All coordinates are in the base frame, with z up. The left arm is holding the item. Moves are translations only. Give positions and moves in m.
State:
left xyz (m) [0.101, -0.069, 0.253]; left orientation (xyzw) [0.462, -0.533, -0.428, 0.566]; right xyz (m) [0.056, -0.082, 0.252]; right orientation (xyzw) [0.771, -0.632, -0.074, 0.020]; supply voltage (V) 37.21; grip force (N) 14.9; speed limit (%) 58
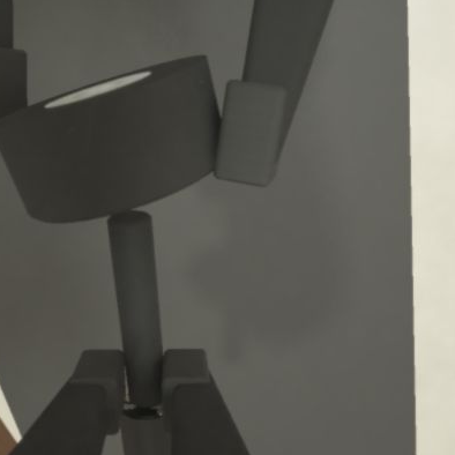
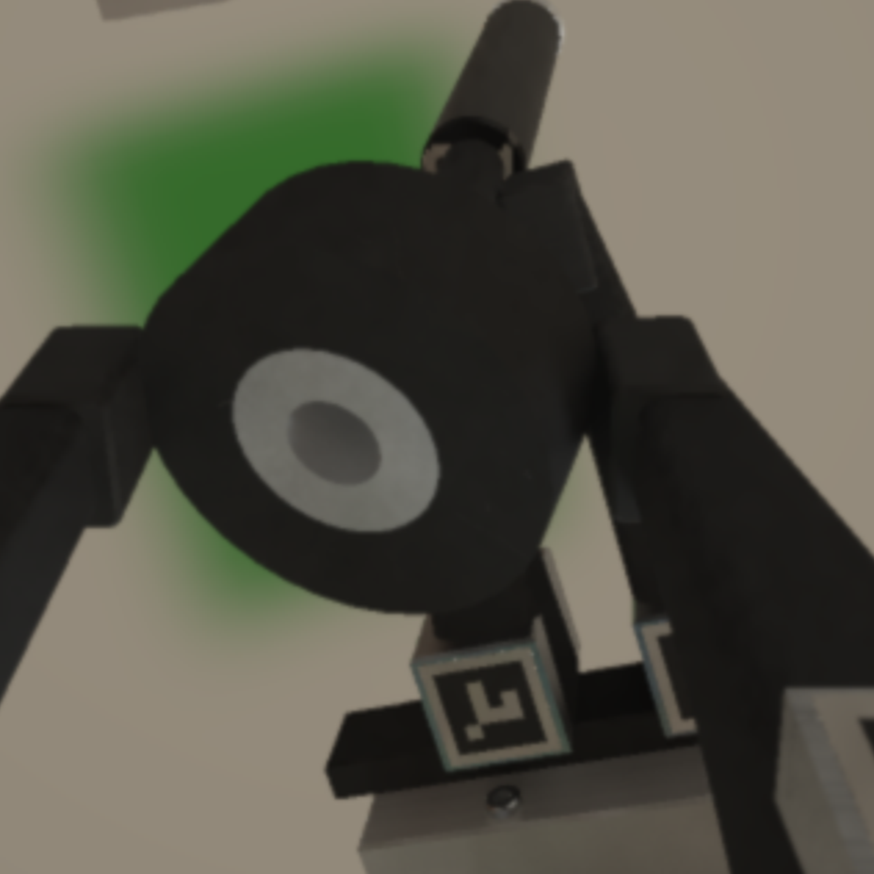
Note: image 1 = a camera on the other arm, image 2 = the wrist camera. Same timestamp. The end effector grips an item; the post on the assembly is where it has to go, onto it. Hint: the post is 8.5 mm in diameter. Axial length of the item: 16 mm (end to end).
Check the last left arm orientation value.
[0.462, -0.533, -0.428, 0.566]
